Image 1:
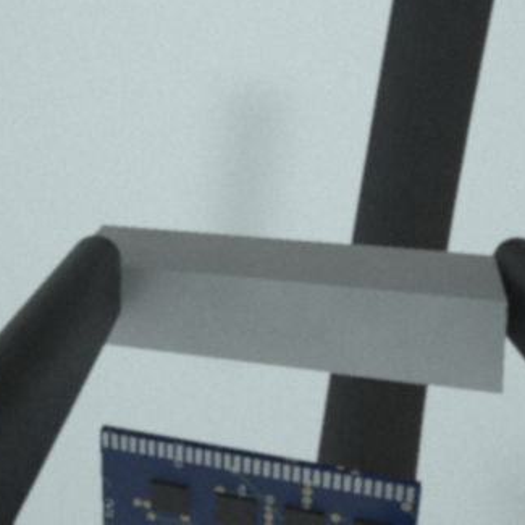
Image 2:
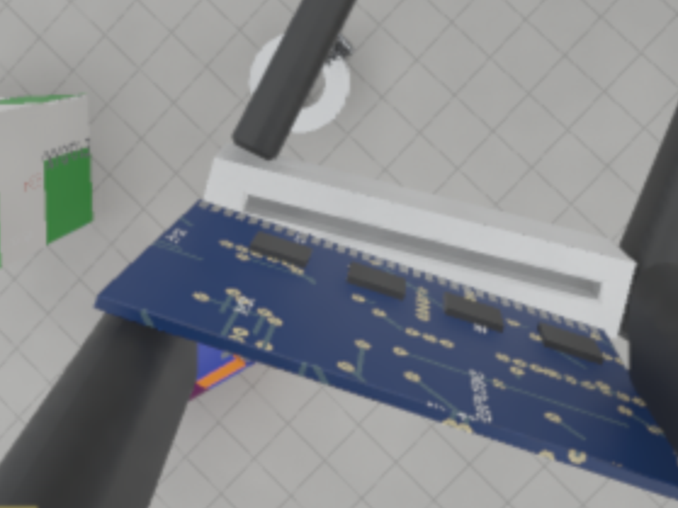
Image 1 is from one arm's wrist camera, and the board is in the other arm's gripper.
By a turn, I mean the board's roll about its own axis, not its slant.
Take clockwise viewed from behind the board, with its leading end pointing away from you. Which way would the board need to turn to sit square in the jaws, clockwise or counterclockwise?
Counterclockwise
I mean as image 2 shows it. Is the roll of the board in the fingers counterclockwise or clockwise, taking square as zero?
Clockwise
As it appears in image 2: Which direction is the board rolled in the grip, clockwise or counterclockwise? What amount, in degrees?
17 degrees clockwise
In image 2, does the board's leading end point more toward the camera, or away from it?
Away
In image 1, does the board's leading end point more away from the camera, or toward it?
Toward
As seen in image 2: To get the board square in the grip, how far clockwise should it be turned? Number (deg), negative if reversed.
-17
